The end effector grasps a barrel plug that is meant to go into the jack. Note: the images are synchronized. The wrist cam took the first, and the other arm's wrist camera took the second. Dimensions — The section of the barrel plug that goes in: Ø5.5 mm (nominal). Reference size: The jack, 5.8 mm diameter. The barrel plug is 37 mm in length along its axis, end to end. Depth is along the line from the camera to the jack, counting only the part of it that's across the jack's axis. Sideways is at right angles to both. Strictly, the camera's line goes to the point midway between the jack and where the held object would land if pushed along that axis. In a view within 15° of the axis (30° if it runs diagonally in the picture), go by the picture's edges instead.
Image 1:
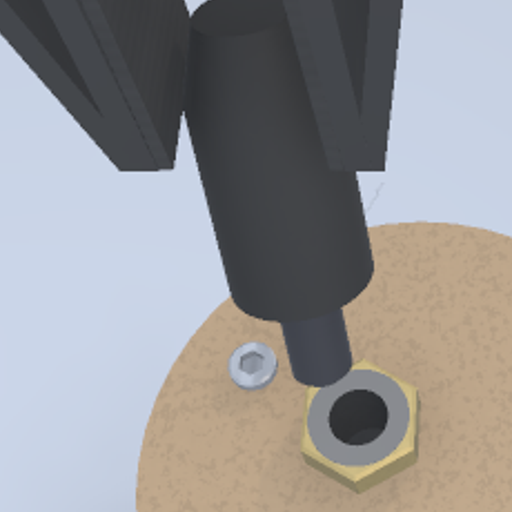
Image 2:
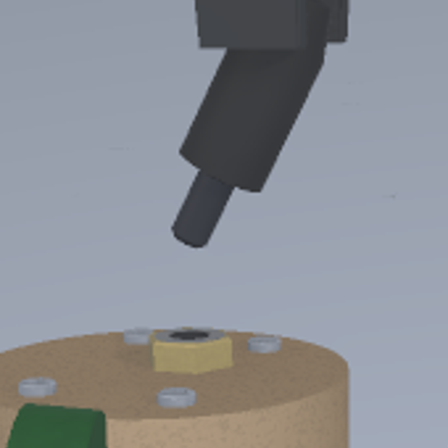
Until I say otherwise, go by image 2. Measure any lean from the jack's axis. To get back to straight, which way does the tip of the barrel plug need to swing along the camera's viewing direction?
Toward the camera
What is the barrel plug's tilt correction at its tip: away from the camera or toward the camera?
The tip needs 7° toward the camera.
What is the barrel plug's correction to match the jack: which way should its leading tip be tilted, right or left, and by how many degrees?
Right, 27 degrees
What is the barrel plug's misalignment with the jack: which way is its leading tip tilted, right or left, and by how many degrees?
Left, 27 degrees
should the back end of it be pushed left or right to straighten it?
left
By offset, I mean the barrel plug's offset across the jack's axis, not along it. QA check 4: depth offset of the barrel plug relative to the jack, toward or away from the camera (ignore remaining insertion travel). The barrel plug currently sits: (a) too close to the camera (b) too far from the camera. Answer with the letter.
b
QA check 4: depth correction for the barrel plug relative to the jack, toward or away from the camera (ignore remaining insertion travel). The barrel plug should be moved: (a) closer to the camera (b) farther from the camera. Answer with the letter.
a
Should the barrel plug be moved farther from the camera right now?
No
